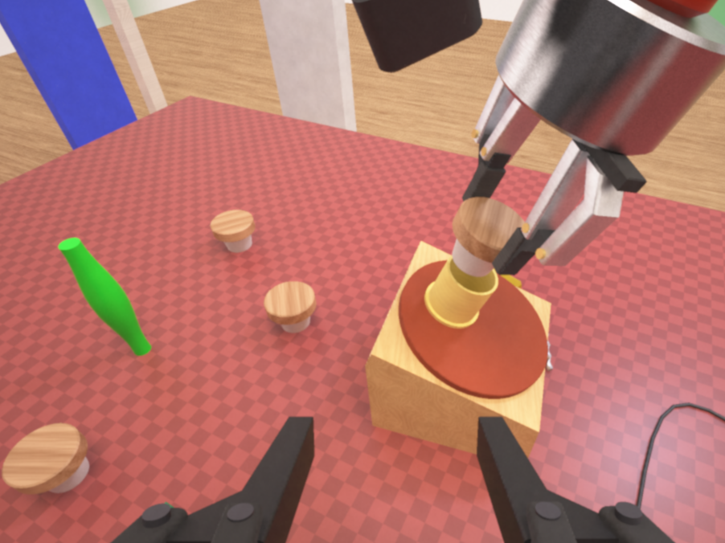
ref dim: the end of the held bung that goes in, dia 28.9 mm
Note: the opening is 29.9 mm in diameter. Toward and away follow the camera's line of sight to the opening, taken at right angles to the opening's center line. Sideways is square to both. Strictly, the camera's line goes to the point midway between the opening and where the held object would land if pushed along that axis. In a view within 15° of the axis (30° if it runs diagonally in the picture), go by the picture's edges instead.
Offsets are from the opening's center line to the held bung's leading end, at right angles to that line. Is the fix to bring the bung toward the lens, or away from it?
Away from the lens, 4.7 mm.
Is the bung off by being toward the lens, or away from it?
Toward the lens, 4.7 mm.
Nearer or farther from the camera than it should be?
nearer
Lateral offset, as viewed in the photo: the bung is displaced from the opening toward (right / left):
Left
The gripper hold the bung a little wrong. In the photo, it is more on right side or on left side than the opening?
Left side
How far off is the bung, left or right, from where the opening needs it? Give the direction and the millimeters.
4.5 mm left
